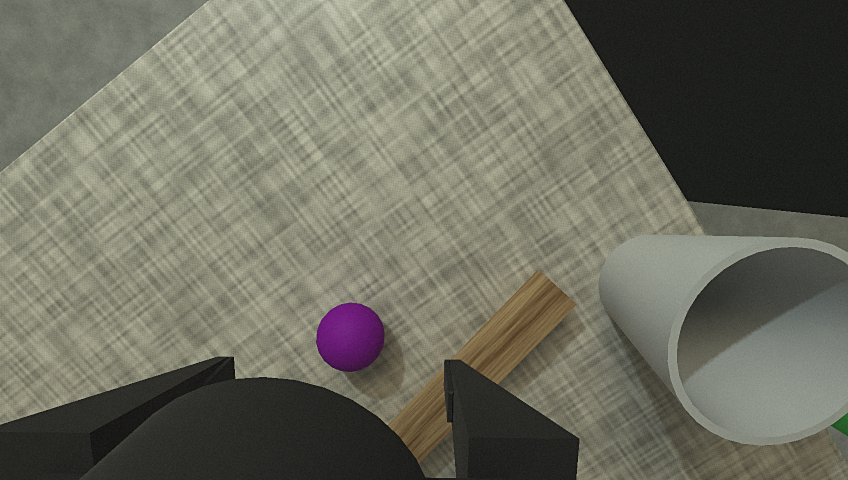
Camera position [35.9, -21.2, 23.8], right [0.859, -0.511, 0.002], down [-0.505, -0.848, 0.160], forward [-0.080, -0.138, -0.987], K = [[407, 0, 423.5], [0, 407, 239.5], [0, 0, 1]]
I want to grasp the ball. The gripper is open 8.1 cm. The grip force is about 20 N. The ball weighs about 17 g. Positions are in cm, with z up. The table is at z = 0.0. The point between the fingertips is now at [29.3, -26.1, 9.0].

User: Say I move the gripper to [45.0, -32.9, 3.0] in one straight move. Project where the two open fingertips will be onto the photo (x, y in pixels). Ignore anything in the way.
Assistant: [607, 275] and [760, 277]

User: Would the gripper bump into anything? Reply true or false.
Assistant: true

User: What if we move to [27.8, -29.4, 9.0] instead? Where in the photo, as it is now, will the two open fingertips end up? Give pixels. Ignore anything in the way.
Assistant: [253, 452] and [454, 454]

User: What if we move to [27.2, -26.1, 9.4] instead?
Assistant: [187, 399] and [398, 401]

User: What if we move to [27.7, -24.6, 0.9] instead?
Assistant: [262, 296] and [401, 298]

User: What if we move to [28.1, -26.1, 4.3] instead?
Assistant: [259, 336] and [419, 338]

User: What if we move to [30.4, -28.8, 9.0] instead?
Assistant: [297, 411] and [502, 414]

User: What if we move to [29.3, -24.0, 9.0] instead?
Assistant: [203, 324] and [415, 327]

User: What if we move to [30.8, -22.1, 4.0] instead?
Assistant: [260, 241] and [425, 243]
